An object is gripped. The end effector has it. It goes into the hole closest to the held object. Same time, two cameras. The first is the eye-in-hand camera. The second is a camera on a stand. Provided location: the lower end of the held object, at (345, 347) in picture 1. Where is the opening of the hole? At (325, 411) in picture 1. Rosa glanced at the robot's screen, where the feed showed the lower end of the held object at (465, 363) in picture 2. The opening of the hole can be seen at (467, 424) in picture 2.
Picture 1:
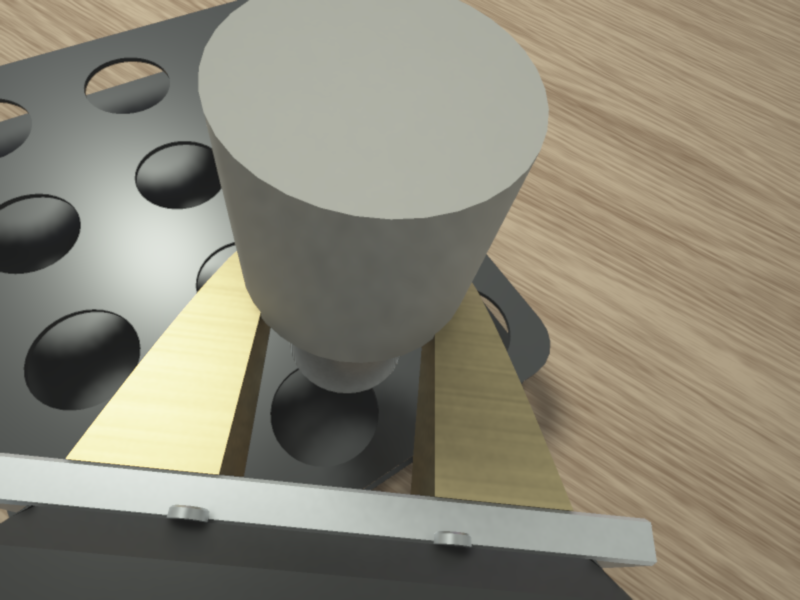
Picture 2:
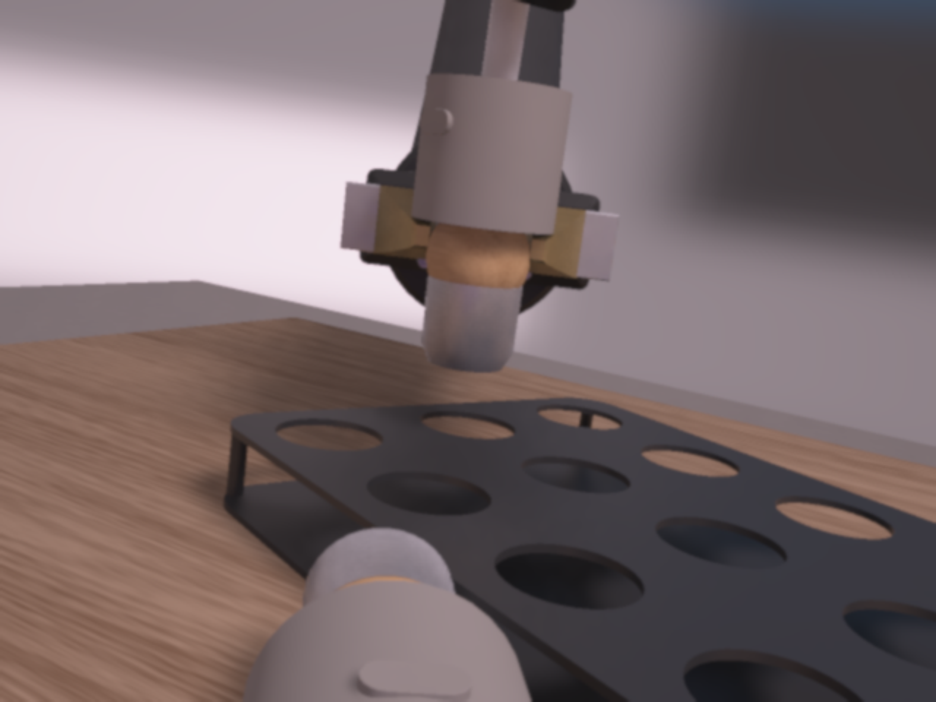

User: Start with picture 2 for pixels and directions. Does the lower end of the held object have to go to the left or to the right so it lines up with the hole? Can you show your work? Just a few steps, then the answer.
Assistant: Lower end at (465, 363), hole at (467, 424)
Gap along the axis ≈ 21.1 mm
Pushed straight in, it lands at (455, 431)
Its miss has a component of 11.1 px to the left
Scale that way ≈ 3.26 px/mm
Offset = 11.1 / 3.26 = 3.4 mm
=> Right
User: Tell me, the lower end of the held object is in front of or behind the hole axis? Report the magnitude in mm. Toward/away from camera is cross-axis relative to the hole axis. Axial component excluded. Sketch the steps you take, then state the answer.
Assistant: Picture 2: lower end at (465, 363), hole at (467, 424)
Picture 1: lower end at (345, 347), hole at (325, 411)
Let g be the gap along the axis, d the offset away from picture 2's camera, and s the offset to the right in picture 2
s ≈ -3.4 mm
In picture 2 it looks 17.6 mm out along the axis: 0.97 g + 0.25 d = 17.6
In picture 1 it looks 15.7 mm out along the axis: 0.27 g - 0.95 d + 0.15 s = 15.7
Solving: g = 21.0 mm, d = -11.1 mm
=> 11.1 mm in front
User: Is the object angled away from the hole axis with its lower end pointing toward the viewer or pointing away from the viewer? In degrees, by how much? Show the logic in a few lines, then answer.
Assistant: If it were straight, the object would be seen about 79° from end-on
It's seen about 78° from end-on
Its back end leans 79 - 78 = 1° toward the viewer, so its lower end points away from the viewer
=> 1° away
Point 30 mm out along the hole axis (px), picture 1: (325, 375)
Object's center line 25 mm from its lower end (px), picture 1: (351, 300)
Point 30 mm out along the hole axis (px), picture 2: (481, 330)
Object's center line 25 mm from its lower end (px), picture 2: (475, 280)
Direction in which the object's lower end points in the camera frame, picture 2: [-0.12, 0.97, 0.20]
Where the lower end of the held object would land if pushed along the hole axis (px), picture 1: (343, 375)
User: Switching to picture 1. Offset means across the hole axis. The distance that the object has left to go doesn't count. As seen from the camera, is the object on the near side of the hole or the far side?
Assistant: far
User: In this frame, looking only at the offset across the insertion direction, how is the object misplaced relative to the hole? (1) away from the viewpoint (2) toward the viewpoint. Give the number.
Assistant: 1
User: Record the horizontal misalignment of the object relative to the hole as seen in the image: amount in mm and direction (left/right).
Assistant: 4.5 mm right
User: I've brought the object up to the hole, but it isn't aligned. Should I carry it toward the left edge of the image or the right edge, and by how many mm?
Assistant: The left edge, 4.5 mm
